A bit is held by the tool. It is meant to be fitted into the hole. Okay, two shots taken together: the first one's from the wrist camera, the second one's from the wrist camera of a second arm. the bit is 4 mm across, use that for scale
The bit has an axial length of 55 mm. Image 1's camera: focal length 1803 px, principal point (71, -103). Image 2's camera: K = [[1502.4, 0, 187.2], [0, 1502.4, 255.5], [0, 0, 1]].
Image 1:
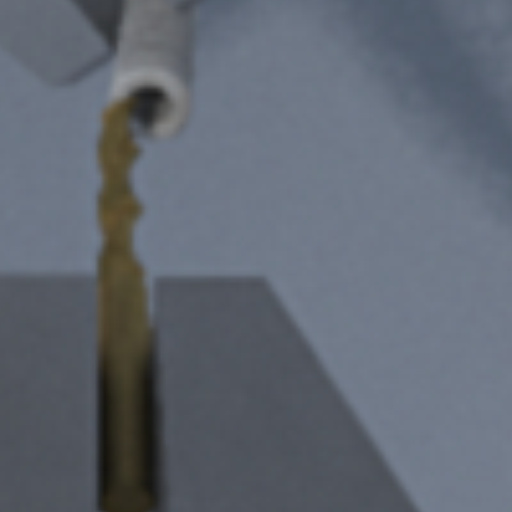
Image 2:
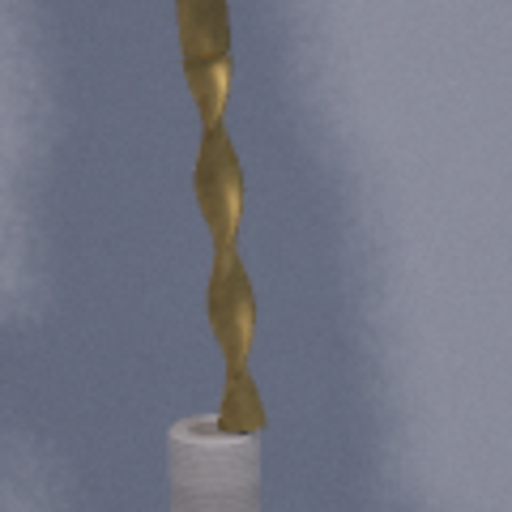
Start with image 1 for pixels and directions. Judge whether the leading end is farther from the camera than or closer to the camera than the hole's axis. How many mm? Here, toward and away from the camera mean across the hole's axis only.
0.5 mm farther
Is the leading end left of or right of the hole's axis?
left
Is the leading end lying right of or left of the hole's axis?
left
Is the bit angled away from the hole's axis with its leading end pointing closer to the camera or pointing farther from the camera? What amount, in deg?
3 degrees farther
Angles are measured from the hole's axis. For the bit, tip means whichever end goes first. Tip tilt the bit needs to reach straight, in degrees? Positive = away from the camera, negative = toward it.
-3°
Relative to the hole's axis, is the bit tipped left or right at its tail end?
right
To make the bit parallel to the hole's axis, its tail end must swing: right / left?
left
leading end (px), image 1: (119, 109)
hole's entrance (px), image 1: (149, 107)
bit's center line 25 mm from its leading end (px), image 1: (121, 253)
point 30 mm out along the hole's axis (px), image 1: (125, 297)
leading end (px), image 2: (242, 428)
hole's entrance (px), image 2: (214, 426)
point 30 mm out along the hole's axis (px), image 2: (211, 61)
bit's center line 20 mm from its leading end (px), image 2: (219, 186)
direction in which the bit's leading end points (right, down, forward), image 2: [0.10, 0.98, 0.16]
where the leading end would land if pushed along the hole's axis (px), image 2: (242, 432)
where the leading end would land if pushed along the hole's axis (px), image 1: (119, 107)
